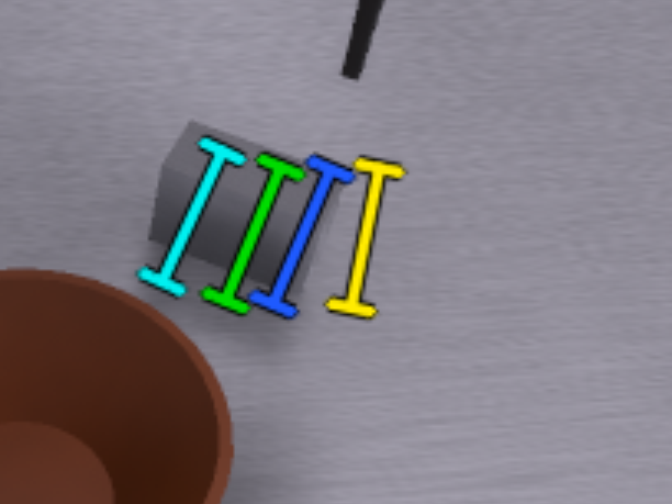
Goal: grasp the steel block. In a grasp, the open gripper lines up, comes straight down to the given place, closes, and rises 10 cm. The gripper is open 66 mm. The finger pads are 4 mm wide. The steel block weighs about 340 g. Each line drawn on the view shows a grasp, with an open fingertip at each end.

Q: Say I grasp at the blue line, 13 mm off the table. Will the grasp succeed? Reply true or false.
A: true
